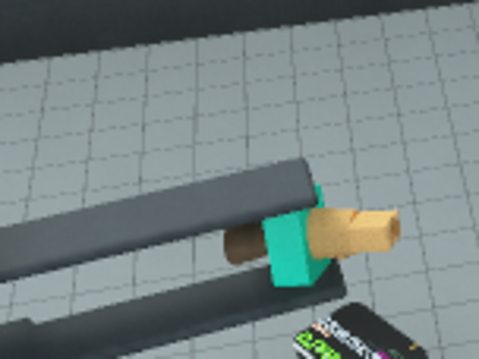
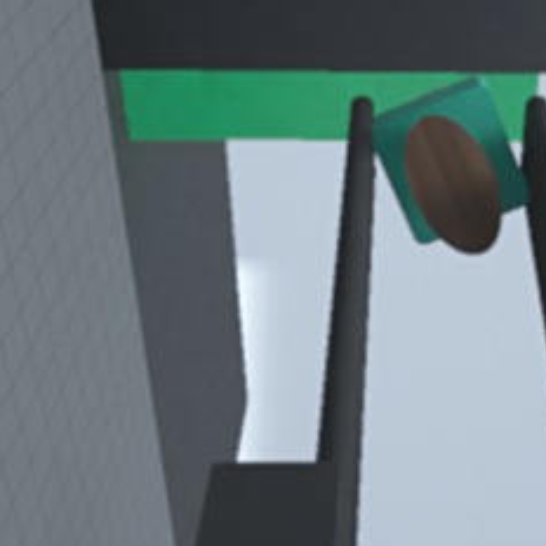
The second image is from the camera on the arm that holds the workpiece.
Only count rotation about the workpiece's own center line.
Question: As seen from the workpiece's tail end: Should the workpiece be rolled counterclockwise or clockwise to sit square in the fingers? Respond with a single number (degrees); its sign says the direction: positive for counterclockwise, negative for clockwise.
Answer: -23
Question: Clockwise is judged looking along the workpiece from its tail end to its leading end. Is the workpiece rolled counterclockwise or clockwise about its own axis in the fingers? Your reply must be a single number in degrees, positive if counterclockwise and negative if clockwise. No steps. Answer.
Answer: 23
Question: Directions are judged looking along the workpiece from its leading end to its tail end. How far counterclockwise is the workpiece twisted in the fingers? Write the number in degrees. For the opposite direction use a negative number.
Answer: -23
